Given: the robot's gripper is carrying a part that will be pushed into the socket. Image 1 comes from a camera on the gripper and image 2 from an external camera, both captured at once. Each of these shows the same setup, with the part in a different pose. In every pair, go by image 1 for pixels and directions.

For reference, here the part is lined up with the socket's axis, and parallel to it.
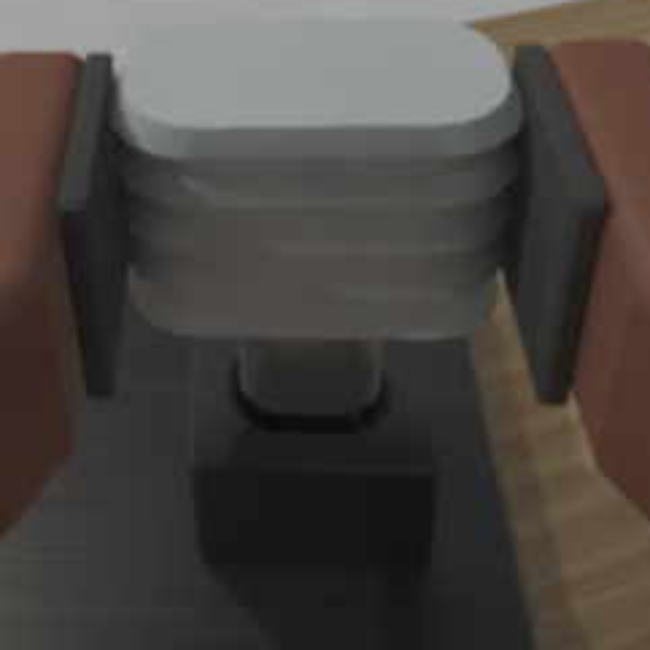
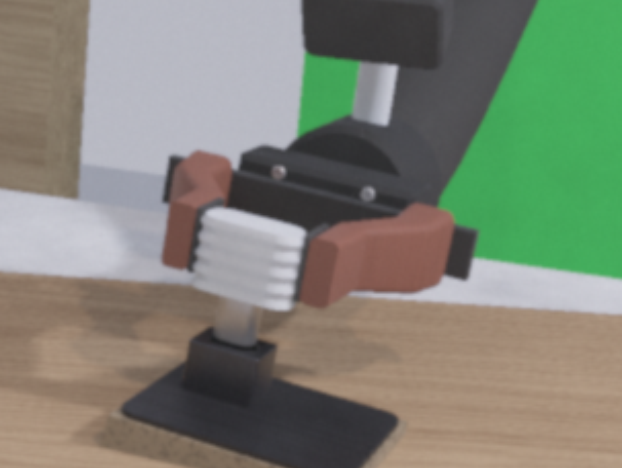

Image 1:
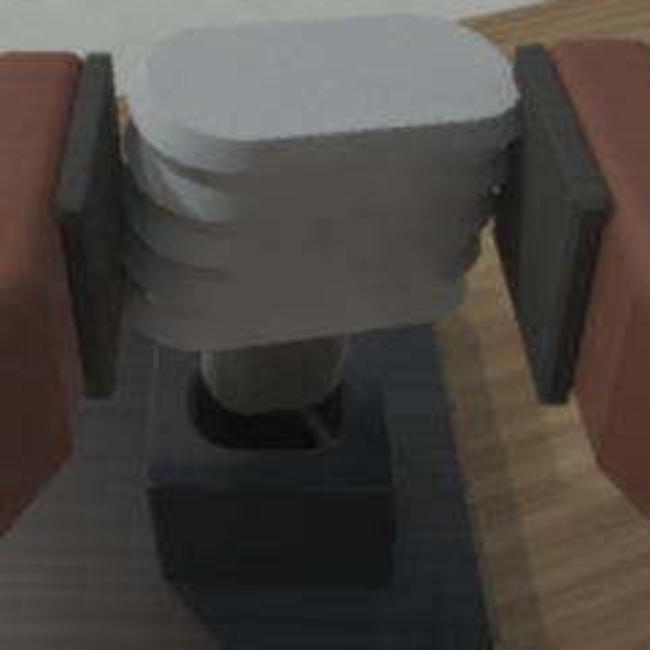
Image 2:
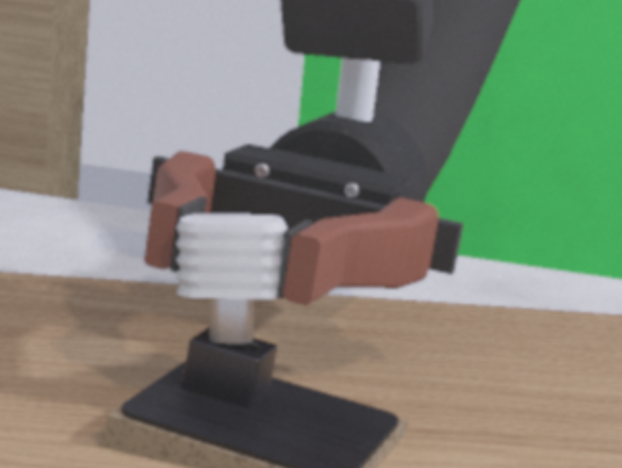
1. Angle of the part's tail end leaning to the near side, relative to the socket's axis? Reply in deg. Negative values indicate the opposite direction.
0.7
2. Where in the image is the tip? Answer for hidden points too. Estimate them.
[268, 373]
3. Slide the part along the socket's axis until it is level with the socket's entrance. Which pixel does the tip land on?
[269, 381]

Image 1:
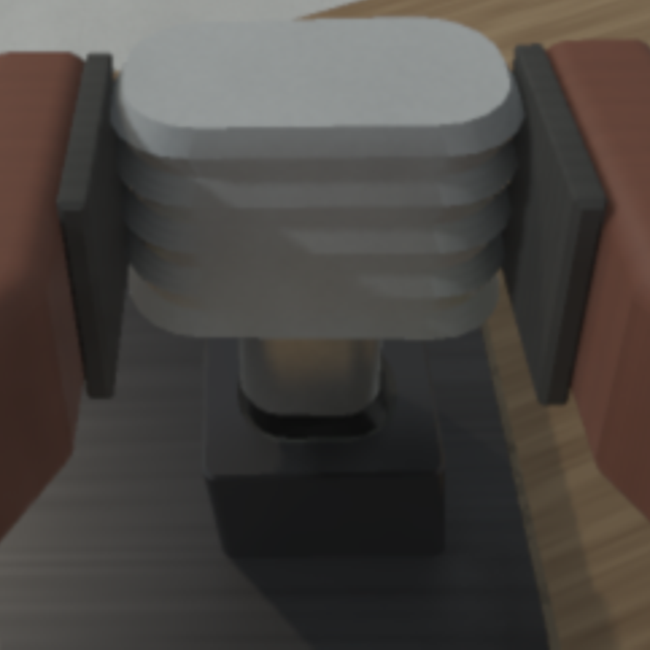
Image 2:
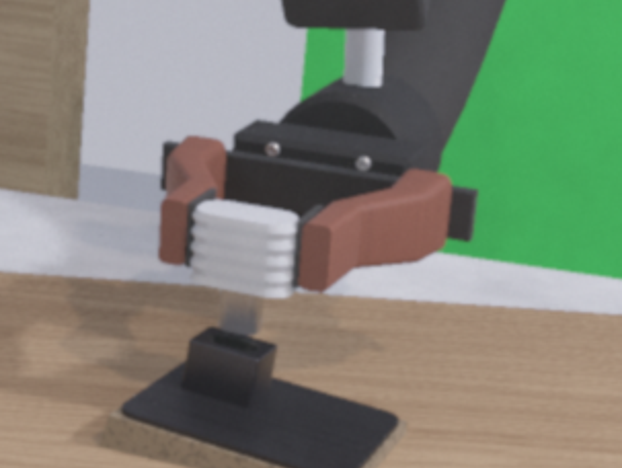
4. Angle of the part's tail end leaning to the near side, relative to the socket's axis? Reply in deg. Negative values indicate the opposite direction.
-5.2
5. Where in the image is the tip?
[308, 378]
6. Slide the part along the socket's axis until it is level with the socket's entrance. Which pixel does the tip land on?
[311, 402]
